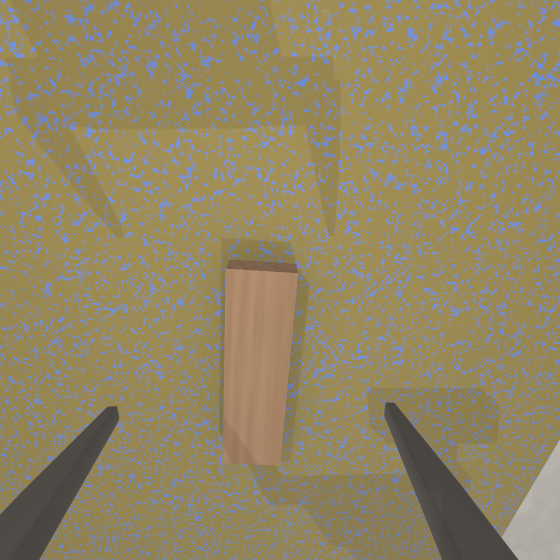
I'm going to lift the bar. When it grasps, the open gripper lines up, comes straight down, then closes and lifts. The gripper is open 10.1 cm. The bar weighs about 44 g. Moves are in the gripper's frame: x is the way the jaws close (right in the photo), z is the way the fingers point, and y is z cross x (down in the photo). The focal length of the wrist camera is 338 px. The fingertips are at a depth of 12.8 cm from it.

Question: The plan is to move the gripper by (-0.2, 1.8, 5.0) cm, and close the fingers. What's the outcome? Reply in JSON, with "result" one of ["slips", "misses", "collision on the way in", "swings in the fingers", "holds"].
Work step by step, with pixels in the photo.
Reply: Open fingertips: (161, 374) and (349, 371)
Their height above the table: 2.2 cm
Way in: clear.
Between the pads: nothing. They close 0.6 cm short of it.
Answer: {"result": "misses"}
